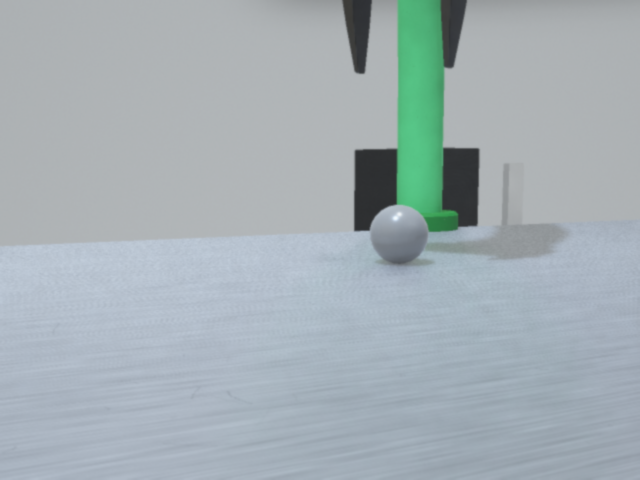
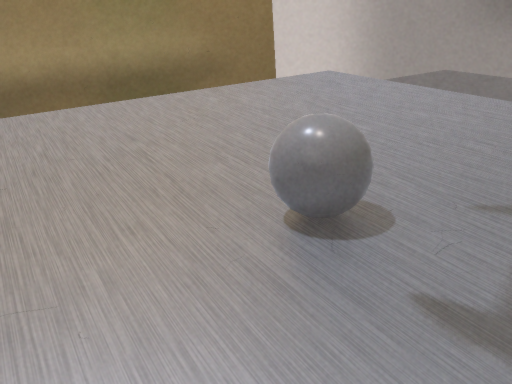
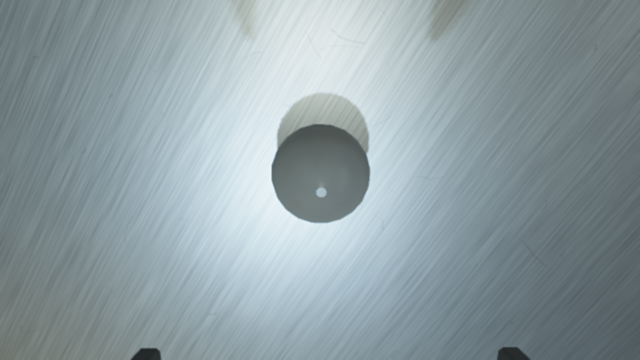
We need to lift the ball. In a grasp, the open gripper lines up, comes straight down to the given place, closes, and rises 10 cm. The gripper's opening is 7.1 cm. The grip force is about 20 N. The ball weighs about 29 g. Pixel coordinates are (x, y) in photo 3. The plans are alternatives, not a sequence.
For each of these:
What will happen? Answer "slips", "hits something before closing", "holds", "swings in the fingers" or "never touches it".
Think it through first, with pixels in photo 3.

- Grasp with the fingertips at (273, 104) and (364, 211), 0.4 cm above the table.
Way in: clear.
The fingers overlap it by 4.1 cm from their tips.
Width at the pads: 4.4 cm
Once gripped, the pads press on it head-on.
Weight: about 29 g
Center of mass: (320, 173), 0.1 cm horizontally from the middle of where it's gripped
The pads can hold that.
Answer: holds

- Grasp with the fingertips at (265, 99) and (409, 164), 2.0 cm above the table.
Way in: clear.
The fingers overlap it by 1.8 cm from their tips.
They meet a corner or a slope.
That's too steep for friction to hold.
Answer: slips

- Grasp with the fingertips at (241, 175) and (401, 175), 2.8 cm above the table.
Way in: clear.
The fingers overlap it by 1.7 cm from their tips.
Width at the pads: 4.3 cm
Once gripped, the pads press on it about 10° from head-on.
Weight: about 29 g
Center of mass: (320, 173), 0.1 cm horizontally from the middle of where it's gripped
The pads can hold that.
Answer: holds

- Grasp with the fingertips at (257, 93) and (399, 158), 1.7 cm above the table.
Way in: clear.
The fingers overlap it by 2.1 cm from their tips.
They meet a corner or a slope.
That's too steep for friction to hold.
Answer: slips

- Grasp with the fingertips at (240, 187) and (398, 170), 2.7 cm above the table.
Way in: clear.
The fingers overlap it by 1.8 cm from their tips.
Width at the pads: 4.3 cm
Once gripped, the pads press on it about 10° from head-on.
Weight: about 29 g
Center of mass: (320, 173), 0.1 cm horizontally from the middle of where it's gripped
The pads can hold that.
Answer: holds

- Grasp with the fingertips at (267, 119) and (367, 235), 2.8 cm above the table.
Way in: clear.
The fingers overlap it by 1.7 cm from their tips.
Width at the pads: 4.3 cm
Once gripped, the pads press on it about 10° from head-on.
Weight: about 29 g
Center of mass: (320, 173), 0.1 cm horizontally from the middle of where it's gripped
The pads can hold that.
Answer: holds
